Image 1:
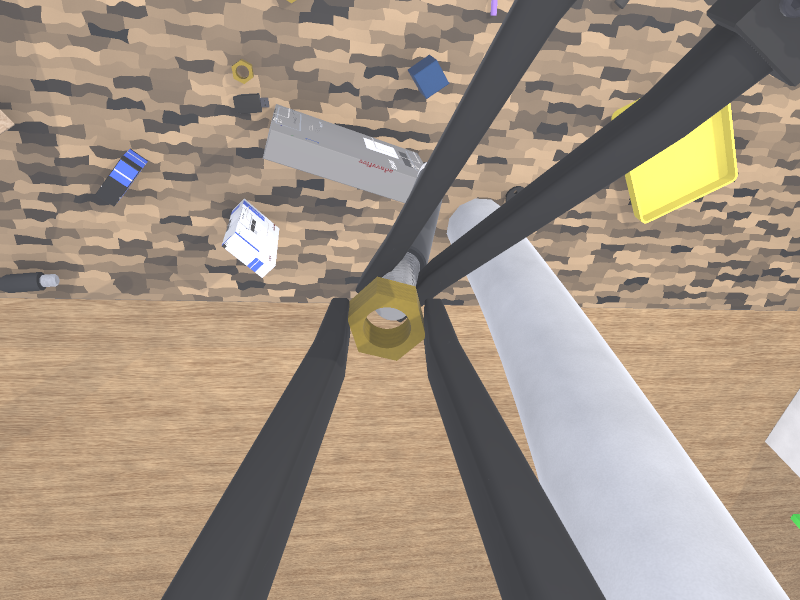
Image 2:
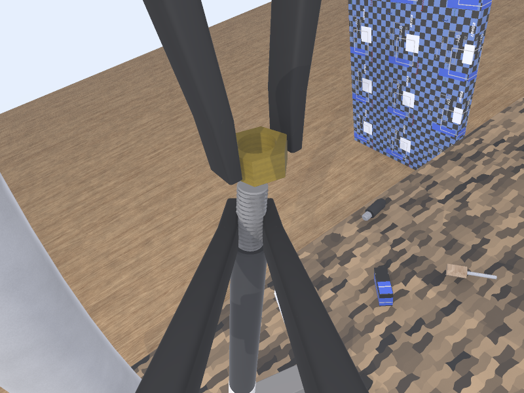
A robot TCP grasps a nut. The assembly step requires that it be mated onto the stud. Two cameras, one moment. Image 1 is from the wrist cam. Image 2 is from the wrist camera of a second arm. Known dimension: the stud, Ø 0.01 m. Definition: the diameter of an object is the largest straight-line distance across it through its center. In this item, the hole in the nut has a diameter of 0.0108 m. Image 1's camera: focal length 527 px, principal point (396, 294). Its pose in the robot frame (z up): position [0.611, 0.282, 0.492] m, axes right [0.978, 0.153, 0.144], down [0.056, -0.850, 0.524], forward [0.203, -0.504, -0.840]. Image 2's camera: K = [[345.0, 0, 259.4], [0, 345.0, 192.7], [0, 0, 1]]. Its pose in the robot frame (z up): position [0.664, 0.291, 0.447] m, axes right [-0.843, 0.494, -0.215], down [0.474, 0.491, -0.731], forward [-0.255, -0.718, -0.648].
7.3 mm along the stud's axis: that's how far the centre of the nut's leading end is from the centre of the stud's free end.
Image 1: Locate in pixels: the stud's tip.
(391, 304)

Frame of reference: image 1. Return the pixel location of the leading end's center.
(387, 309)

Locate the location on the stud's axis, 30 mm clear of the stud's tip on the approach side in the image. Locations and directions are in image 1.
(368, 374)

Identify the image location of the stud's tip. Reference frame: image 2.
(252, 184)

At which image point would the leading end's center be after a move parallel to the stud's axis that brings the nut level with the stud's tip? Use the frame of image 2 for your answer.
(257, 188)

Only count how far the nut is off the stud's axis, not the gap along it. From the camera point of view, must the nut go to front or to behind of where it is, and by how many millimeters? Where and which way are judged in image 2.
To behind, 2.1 mm

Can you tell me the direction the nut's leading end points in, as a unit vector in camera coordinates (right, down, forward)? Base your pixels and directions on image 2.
[0.07, 0.77, 0.64]

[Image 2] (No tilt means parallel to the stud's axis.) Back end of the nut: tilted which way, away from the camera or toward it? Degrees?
Toward the camera, 5°

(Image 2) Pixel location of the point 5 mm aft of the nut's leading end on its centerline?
(257, 153)

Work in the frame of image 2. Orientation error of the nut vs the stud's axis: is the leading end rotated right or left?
right

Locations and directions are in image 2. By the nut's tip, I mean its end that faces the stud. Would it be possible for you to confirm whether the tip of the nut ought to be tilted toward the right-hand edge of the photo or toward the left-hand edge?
It ought to be tilted toward the left-hand edge.

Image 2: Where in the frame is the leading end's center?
(259, 167)

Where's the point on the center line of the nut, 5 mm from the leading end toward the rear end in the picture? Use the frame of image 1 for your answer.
(387, 320)

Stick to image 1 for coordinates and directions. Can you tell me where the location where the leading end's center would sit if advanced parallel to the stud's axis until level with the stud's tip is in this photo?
(391, 295)

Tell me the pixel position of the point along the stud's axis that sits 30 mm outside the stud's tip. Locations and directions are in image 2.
(257, 87)

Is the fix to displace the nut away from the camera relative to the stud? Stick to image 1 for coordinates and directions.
Yes

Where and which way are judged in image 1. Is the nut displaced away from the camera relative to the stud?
No
